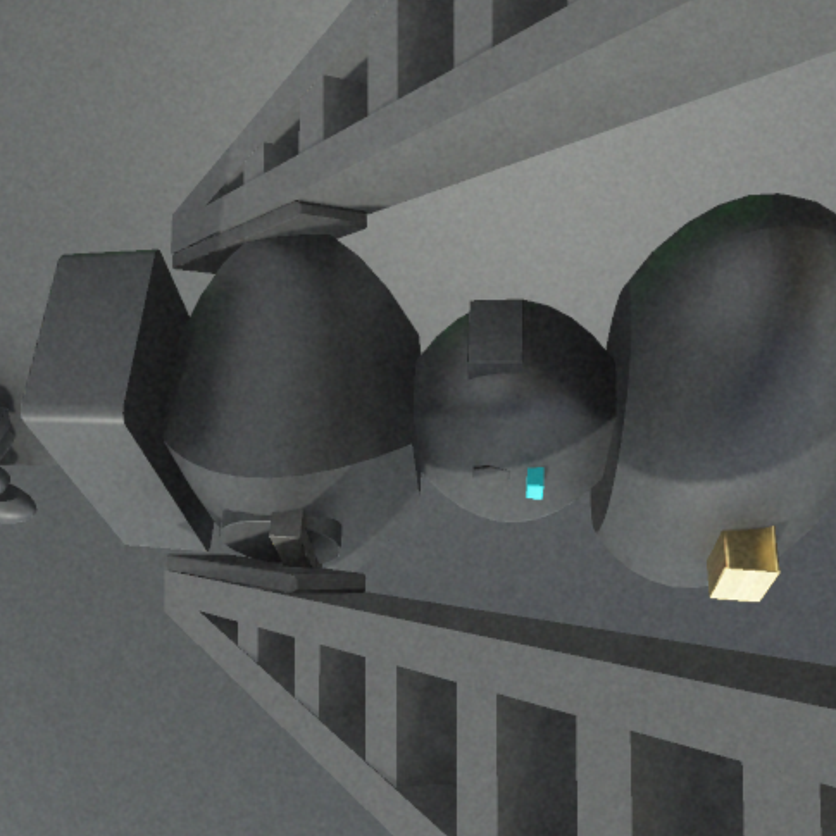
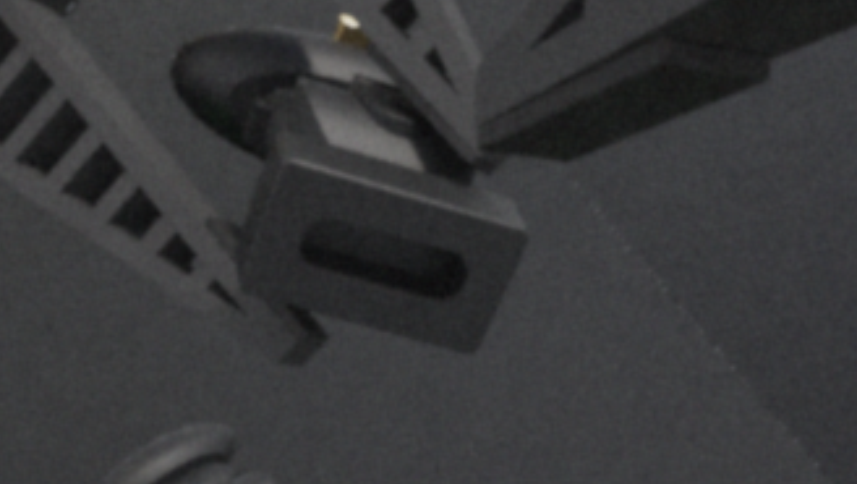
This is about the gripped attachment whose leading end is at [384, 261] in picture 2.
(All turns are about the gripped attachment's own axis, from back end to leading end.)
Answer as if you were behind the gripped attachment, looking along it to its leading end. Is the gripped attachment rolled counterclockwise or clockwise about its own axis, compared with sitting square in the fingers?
clockwise

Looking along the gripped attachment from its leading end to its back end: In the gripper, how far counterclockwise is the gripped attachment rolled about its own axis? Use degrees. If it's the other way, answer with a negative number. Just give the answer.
23.6

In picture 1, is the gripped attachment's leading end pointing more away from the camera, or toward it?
away

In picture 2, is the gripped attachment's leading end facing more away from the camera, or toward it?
toward

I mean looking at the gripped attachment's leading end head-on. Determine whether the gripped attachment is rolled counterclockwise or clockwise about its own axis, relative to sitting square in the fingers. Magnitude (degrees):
counterclockwise, 23.6 deg
